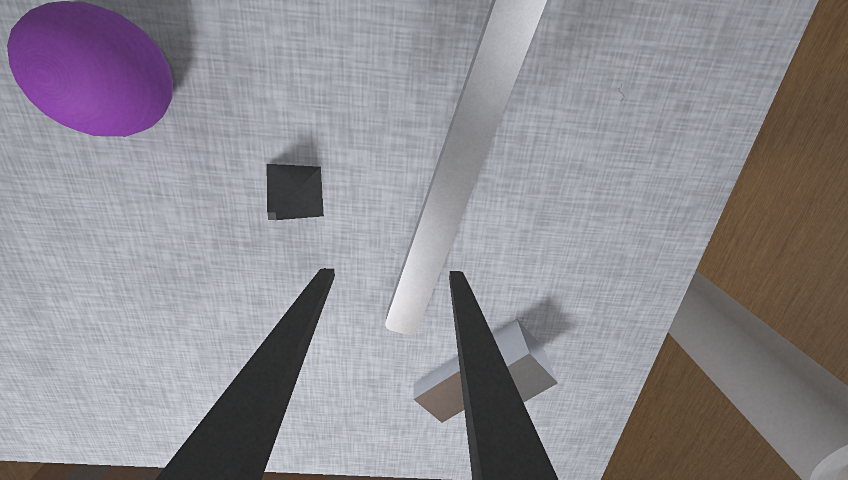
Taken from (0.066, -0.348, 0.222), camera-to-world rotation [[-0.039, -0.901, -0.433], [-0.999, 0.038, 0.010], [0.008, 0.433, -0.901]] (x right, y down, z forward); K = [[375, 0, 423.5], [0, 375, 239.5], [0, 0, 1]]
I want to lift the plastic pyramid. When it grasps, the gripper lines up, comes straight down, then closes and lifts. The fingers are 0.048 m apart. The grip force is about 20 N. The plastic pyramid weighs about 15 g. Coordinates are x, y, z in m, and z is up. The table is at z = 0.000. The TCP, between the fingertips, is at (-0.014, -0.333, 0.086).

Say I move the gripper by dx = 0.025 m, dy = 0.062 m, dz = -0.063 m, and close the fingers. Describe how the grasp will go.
The fingers miss it, and close on air.
